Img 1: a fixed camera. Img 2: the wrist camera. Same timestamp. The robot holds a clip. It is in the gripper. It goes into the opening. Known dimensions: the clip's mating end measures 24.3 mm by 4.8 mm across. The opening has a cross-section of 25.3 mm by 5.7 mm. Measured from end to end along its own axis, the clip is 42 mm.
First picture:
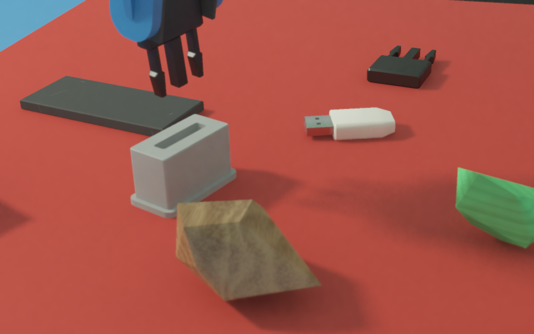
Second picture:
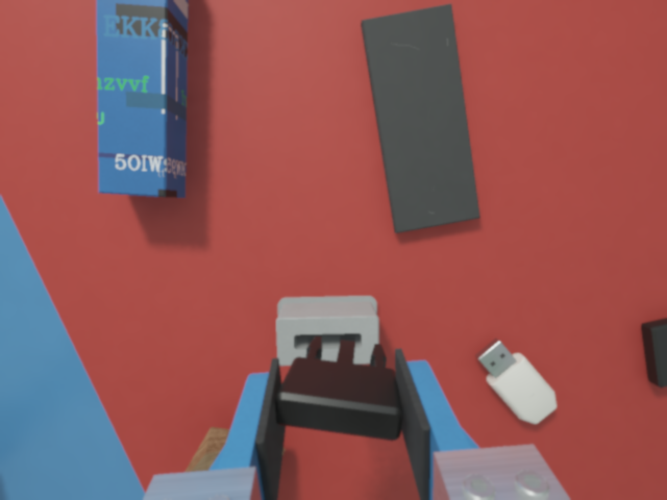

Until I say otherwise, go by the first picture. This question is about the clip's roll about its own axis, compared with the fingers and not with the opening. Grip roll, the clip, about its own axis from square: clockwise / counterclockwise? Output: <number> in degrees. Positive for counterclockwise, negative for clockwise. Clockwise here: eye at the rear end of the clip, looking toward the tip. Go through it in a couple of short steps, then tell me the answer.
Across its tip, its midline runs from (158, 96) to (200, 74)
Square in the fingers, that would run from (161, 97) to (196, 73)
So it's rolled about 10° clockwise
Answer: -10

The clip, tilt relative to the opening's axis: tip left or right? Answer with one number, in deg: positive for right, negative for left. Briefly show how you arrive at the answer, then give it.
Tip at (179, 84)
30 mm back along its center line: (167, 11)
If it were straight, that would be at (173, 9)
The difference has a component of 6.1 px left
At about 2.74 px/mm, that's 6.1 / 2.74 = 2.2 mm
Its rear end leans asin(2.2 / 30) = 4° that way, so its tip points right
Answer: 4

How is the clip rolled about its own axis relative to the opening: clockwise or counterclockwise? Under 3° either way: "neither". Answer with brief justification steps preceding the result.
Across its tip, its midline runs from (158, 96) to (200, 74)
Matched to the opening, that would run from (160, 97) to (197, 73)
So it's rolled about 6° clockwise
Answer: Clockwise

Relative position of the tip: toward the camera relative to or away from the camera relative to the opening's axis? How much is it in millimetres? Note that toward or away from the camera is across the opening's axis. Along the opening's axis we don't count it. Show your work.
The first picture: tip at (179, 84), opening at (180, 135)
The second picture: tip at (347, 347), opening at (327, 341)
Let g be the gap along the axis, d the offset away from the first picture's camera, and s the offset to the right in the first picture
s ≈ 1.2 mm
In the first picture it looks 19.4 mm out along the axis: 0.9 g + 0.43 d = 19.4
In the second picture it looks 1.9 mm out along the axis: 0.34 g - 0.65 d + 0.67 s = 1.9
Solving: g = 17.9 mm, d = 7.7 mm
Answer: 7.7 mm away

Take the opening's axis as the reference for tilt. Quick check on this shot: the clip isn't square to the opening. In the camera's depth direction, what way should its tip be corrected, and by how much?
Toward the camera, 4°

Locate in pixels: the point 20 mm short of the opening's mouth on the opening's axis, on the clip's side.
(176, 87)

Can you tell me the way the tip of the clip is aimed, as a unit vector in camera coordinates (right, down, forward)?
[0.09, 0.84, 0.54]

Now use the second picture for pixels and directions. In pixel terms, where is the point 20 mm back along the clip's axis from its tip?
(343, 374)

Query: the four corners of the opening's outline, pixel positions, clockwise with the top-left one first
(293, 334), (361, 333), (361, 348), (294, 349)

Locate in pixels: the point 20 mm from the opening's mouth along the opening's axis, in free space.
(328, 363)

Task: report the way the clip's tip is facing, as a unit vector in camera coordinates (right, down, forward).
[0.09, -0.12, 0.99]

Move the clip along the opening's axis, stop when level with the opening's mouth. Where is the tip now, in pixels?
(344, 329)

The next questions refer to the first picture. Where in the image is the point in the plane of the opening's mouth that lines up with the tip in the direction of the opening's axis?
(183, 126)

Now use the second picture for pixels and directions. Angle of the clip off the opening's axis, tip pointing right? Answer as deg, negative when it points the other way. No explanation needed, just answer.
6
